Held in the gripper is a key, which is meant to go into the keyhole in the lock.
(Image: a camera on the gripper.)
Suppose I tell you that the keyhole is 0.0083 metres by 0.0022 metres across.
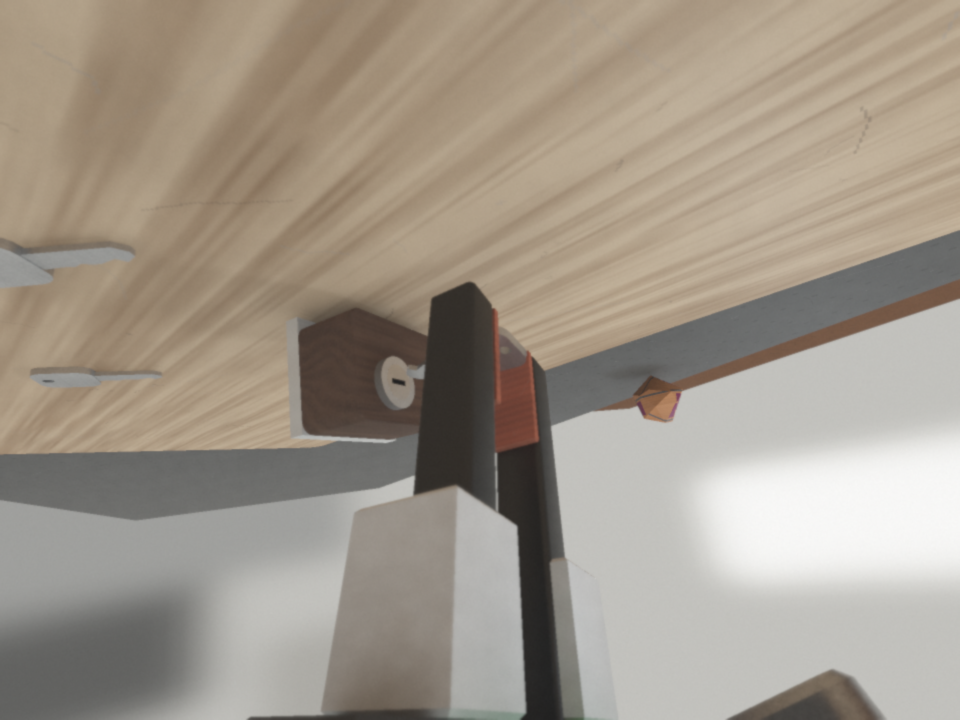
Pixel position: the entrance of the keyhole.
x=398, y=382

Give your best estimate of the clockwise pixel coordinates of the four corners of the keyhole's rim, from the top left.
x=391, y=377, x=405, y=380, x=405, y=386, x=392, y=383

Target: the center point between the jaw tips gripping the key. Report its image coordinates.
x=493, y=338

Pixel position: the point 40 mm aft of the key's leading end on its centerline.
x=504, y=346

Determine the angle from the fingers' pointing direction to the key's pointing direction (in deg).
82.4°

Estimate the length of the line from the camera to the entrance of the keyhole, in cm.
18.2 cm

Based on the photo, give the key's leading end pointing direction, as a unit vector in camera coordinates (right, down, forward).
[-0.84, 0.23, 0.50]

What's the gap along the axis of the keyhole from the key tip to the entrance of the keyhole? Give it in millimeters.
9.1 mm

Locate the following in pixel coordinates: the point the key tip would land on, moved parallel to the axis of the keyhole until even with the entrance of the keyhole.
x=388, y=379

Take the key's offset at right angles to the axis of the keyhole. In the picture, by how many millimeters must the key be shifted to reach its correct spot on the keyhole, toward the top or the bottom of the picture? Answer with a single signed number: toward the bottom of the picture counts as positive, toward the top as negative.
+2.0 mm

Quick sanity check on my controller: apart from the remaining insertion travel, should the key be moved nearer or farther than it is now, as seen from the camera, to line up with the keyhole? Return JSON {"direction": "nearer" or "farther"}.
{"direction": "farther"}

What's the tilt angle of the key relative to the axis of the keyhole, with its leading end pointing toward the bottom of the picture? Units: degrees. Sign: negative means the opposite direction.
-1.2

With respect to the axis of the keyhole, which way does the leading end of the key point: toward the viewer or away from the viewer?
away

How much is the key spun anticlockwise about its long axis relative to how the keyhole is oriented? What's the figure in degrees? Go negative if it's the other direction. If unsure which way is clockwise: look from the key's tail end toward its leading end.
-20.8

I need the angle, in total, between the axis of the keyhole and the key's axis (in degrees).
5.7°
